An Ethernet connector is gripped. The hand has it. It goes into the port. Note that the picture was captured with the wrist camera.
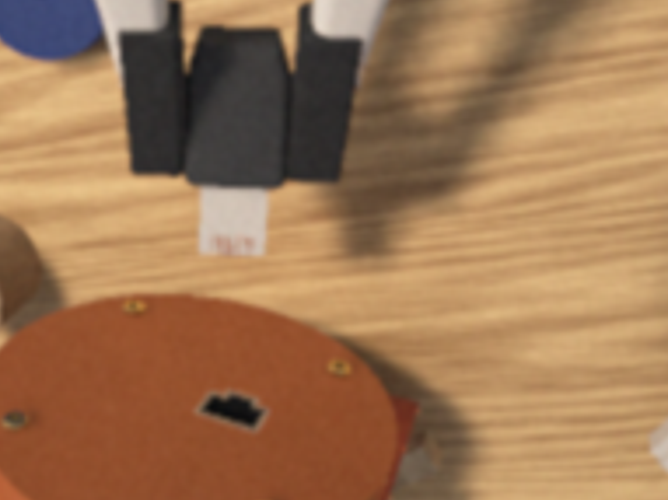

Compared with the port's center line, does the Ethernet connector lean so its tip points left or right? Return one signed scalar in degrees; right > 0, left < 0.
3
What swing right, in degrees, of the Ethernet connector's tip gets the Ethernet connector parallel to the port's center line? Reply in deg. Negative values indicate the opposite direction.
-3
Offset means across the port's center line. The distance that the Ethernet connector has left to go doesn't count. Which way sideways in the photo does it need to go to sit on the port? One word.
right
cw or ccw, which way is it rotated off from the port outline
ccw
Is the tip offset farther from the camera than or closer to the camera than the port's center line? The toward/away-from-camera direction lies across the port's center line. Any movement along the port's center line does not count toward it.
Closer
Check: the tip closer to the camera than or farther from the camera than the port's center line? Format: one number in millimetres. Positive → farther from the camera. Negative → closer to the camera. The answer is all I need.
-3.2
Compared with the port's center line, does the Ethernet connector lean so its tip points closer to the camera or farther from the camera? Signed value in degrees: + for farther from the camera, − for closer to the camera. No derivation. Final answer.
5
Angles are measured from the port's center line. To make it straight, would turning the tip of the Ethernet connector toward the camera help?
Yes
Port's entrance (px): [232, 411]
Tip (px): [232, 246]
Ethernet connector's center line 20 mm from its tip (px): [236, 146]
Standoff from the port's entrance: 40.0 mm
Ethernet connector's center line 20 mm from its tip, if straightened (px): [244, 143]
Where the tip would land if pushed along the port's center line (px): [209, 417]
